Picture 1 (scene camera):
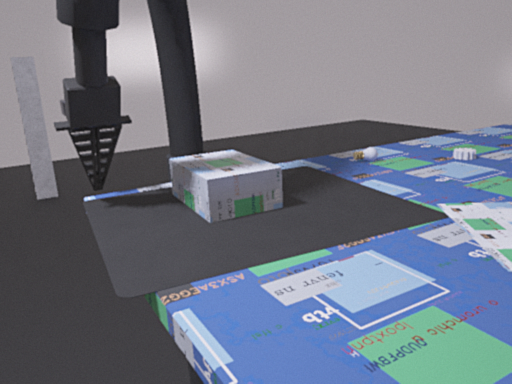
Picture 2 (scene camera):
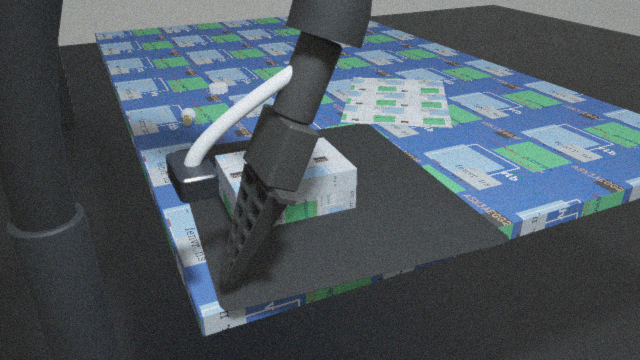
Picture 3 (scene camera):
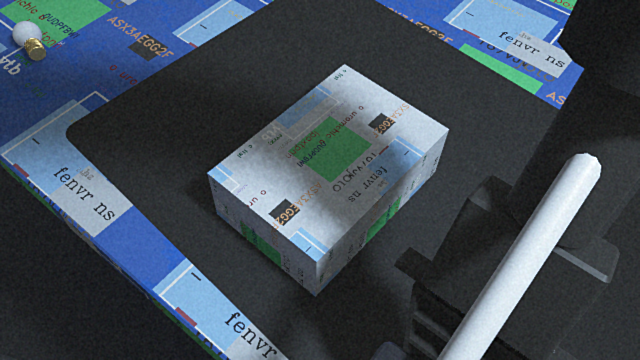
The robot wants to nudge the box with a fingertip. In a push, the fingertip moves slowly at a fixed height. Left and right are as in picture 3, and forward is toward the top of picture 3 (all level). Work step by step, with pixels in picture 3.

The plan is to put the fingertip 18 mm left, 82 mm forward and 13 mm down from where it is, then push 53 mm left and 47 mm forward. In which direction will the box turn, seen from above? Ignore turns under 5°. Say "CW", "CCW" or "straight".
Center of mass: (330, 172)
Path: (365, 320) to (296, 263)
Looking along the push, its line passes 73 mm left of the center of mass.
Pushing on the left turns it clockwise.
Answer: CW
